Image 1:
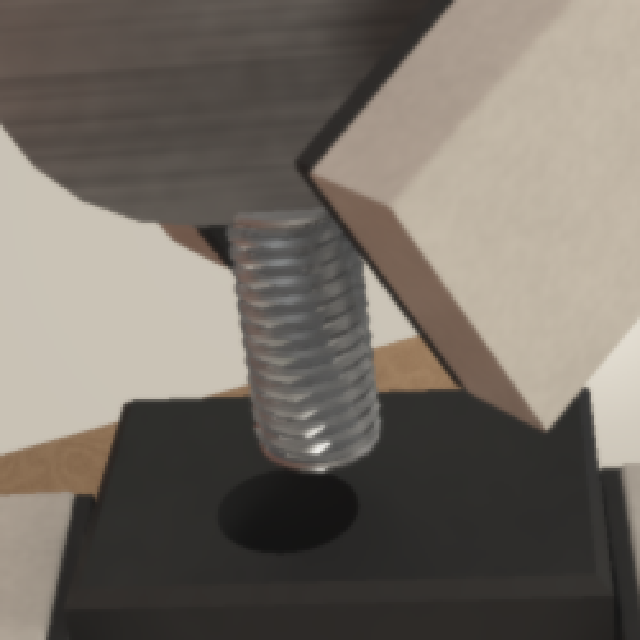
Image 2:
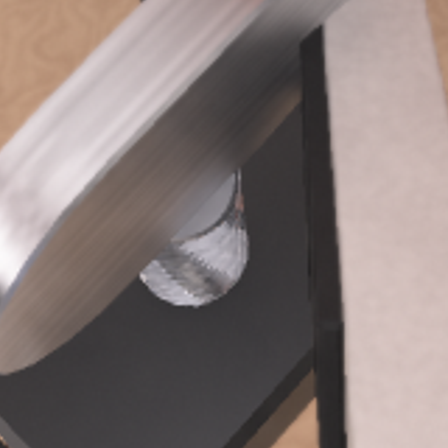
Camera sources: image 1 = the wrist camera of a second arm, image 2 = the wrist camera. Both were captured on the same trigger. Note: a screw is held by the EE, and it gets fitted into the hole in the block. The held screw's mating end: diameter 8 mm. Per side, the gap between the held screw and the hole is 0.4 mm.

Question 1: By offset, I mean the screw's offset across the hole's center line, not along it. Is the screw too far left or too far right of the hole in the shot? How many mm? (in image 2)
Right, 1 mm

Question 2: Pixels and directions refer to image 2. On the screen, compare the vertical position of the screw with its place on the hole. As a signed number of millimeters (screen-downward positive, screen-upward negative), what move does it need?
-4 mm

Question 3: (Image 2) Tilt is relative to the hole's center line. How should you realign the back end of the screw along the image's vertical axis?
Tilt it down

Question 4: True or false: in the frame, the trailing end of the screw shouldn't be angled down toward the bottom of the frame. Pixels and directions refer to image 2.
False

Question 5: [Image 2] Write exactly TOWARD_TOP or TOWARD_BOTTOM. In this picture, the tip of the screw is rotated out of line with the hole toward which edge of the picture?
TOWARD_BOTTOM
